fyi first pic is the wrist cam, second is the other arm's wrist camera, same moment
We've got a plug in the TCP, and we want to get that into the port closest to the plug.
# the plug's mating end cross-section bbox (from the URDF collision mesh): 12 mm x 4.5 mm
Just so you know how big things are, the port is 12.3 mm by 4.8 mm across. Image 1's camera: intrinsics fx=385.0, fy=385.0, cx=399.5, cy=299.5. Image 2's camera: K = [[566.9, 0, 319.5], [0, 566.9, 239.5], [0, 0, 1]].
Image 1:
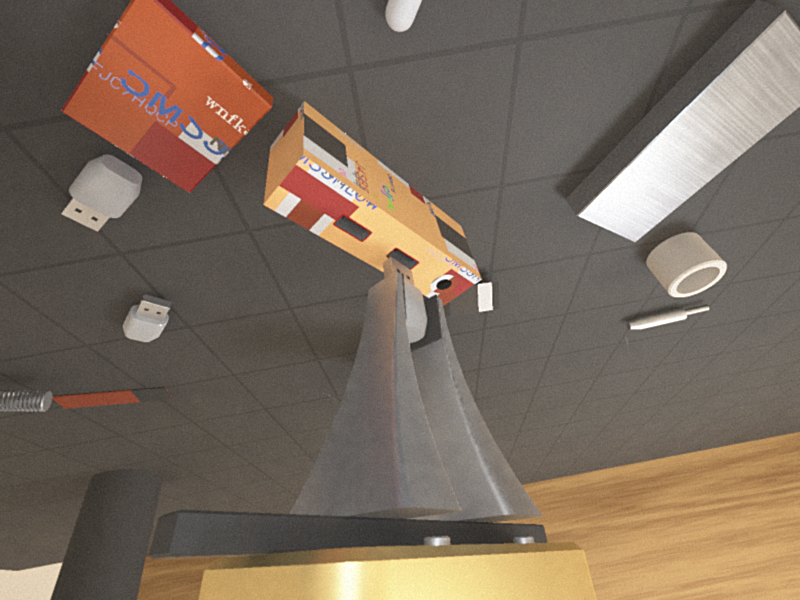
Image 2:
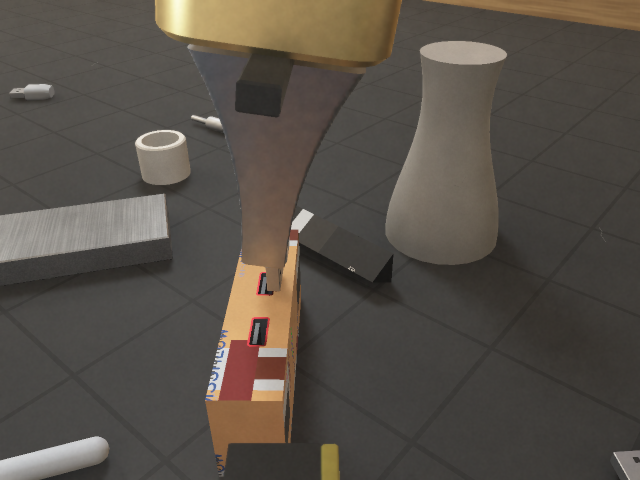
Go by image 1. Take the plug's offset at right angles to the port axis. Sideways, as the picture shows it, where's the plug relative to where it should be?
Too far left
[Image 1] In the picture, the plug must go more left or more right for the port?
More right
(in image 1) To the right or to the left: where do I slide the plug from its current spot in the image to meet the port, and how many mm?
To the right, 2.7 mm
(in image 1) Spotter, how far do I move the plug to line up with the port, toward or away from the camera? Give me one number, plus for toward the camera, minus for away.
+2.0 mm
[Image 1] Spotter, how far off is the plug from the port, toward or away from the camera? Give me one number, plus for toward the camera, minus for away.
-2.0 mm
